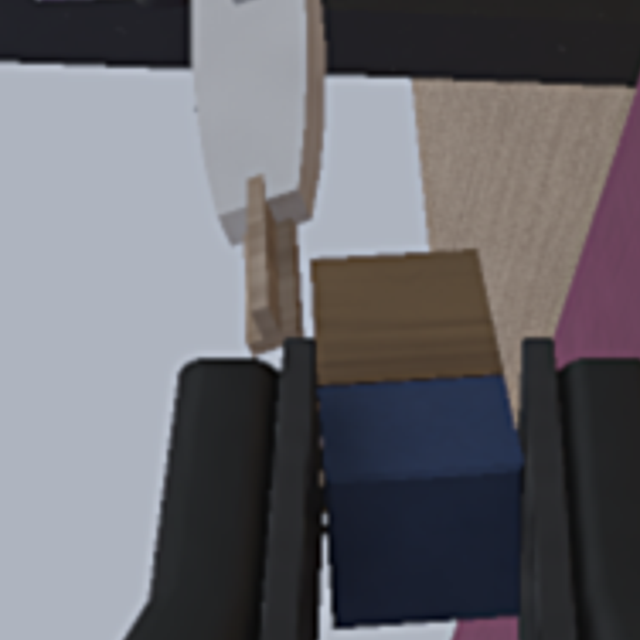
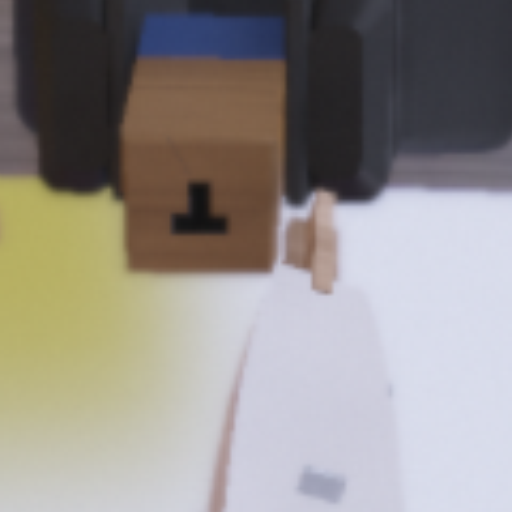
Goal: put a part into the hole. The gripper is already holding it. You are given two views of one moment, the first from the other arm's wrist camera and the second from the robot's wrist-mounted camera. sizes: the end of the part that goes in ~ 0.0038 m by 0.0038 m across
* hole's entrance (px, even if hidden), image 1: (395, 320)
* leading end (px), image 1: (268, 329)
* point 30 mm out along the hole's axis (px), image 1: (367, 117)
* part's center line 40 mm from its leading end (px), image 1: (258, 51)
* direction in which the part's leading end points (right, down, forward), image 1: [0.09, 0.50, -0.86]
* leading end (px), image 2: (318, 214)
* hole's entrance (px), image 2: (199, 208)
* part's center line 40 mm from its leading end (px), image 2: (305, 486)
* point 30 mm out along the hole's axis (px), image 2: (171, 419)
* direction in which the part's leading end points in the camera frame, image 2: [0.02, -0.45, 0.89]
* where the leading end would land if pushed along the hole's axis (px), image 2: (318, 212)
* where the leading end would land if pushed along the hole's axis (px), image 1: (268, 331)
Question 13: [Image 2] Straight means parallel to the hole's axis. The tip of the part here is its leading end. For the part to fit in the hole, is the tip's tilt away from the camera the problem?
Yes
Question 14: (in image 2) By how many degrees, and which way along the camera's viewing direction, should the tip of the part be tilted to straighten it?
3° toward the camera
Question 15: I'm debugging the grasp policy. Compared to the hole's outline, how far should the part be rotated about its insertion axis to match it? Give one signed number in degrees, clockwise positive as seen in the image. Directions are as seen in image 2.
-18°
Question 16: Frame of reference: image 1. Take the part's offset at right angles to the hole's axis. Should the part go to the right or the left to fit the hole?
It should go to the right.
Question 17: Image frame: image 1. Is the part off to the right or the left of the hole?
It's off to the left.
